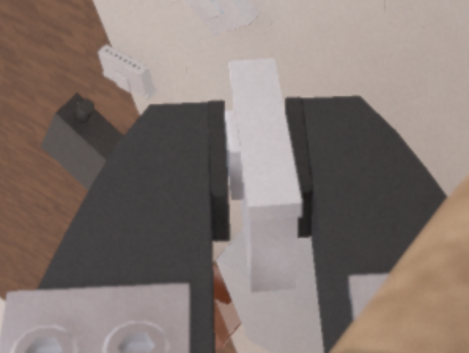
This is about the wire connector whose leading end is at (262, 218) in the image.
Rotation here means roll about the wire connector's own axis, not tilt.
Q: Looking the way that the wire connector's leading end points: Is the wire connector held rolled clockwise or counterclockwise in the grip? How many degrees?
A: 3 degrees counterclockwise

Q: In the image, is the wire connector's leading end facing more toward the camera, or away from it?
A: Away

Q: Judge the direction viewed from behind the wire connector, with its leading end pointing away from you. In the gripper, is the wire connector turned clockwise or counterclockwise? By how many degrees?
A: 3 degrees counterclockwise
